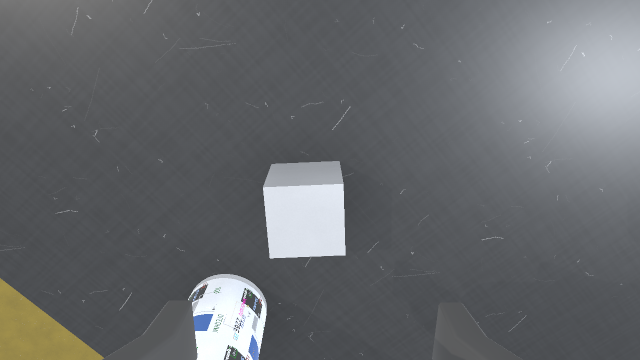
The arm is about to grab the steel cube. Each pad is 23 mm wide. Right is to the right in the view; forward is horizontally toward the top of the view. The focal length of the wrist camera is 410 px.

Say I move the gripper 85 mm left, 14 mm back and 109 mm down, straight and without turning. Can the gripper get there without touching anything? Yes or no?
No

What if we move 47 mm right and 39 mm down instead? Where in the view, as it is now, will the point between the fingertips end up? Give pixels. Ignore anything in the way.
[428, 269]

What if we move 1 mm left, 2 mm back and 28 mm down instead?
[312, 287]

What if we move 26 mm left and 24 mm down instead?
[247, 289]

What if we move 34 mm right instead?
[416, 331]
